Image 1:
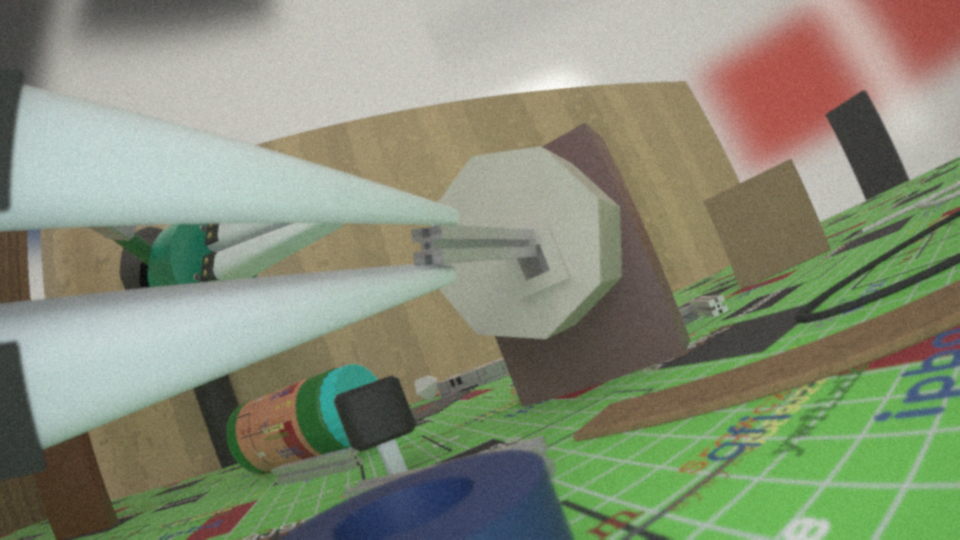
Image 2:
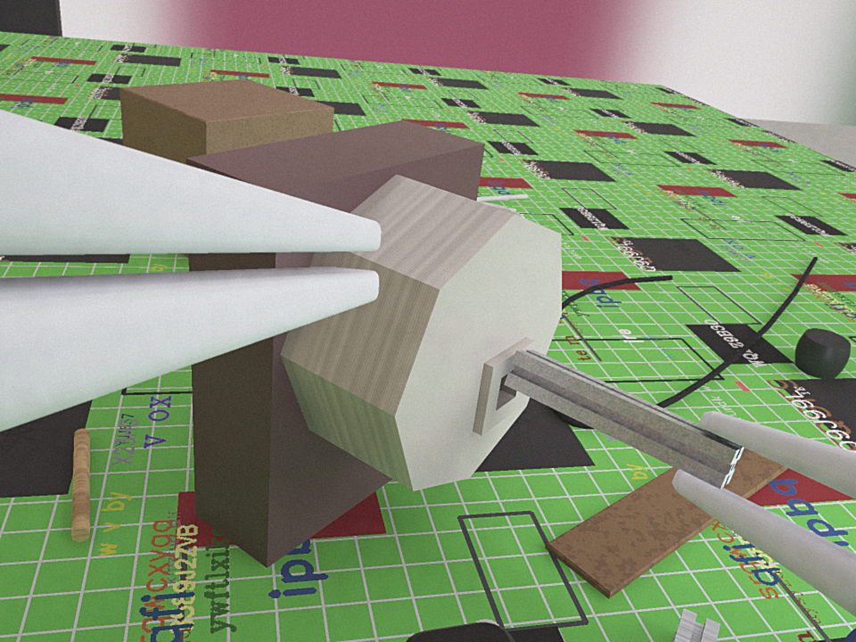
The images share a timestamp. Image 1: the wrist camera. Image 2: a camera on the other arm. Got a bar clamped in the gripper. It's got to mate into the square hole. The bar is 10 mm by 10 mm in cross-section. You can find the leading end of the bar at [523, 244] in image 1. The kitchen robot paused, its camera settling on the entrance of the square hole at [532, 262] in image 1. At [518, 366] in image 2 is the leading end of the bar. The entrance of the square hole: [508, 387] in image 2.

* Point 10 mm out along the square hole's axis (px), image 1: [521, 263]
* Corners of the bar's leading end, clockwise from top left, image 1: [510, 232], [534, 229], [537, 256], [513, 258]
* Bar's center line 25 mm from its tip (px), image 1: [491, 244]
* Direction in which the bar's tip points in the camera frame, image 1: [0.50, -0.08, 0.86]
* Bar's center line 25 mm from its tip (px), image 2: [600, 405]
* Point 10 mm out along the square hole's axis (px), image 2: [539, 402]
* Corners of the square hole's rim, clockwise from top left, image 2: [501, 377], [521, 364], [515, 396], [495, 411]
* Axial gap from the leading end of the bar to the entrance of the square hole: 1.6 mm
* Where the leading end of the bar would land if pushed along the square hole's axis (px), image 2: [513, 364]
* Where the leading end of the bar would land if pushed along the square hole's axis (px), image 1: [525, 244]

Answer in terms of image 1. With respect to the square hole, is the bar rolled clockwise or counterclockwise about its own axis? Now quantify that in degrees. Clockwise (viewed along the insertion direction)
19 degrees clockwise

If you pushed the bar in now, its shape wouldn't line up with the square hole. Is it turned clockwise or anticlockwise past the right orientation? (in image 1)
It's turned clockwise past it.

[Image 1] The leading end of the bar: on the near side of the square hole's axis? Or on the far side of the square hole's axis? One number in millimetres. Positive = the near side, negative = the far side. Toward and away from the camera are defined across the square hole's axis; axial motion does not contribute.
-2.7

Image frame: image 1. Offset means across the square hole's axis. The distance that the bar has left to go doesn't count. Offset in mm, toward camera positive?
-2.7 mm

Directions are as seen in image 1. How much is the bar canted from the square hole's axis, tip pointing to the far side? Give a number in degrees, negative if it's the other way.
0

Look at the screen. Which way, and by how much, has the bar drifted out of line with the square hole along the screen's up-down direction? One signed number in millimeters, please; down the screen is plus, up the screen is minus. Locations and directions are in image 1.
-6.9 mm

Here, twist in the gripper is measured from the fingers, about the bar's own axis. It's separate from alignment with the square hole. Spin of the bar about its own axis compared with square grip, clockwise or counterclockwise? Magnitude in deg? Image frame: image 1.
10 degrees counterclockwise
